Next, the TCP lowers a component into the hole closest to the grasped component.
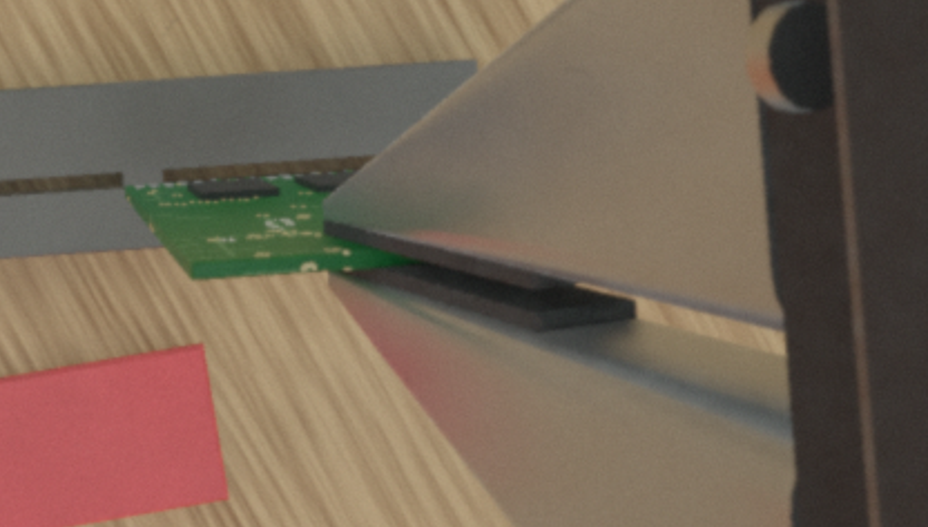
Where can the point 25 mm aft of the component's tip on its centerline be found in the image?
x=288, y=205
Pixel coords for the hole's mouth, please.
x=277, y=169
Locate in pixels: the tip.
x=247, y=183
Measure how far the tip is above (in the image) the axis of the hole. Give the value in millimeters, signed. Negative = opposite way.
-0.4
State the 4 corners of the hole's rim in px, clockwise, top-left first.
x=162, y=169, x=391, y=153, x=392, y=170, x=163, y=185
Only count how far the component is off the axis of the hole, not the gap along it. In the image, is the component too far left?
Yes
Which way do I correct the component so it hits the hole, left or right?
right
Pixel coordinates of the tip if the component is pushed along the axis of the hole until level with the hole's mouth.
x=226, y=172
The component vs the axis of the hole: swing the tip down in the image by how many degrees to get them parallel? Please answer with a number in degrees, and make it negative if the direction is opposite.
-0.1
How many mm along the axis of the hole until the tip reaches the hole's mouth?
Hard to tell from nearly end-on: roughly 8 to 28 mm. A look from the side would help.
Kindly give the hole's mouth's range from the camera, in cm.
18.8 cm
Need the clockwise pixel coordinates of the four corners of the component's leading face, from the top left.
x=123, y=185, x=369, y=169, x=370, y=181, x=124, y=197
